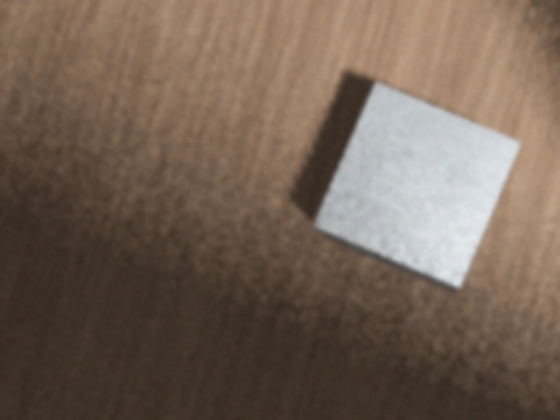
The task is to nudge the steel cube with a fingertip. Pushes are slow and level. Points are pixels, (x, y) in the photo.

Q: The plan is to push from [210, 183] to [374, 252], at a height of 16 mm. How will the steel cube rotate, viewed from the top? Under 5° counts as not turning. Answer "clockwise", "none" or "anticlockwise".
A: anticlockwise
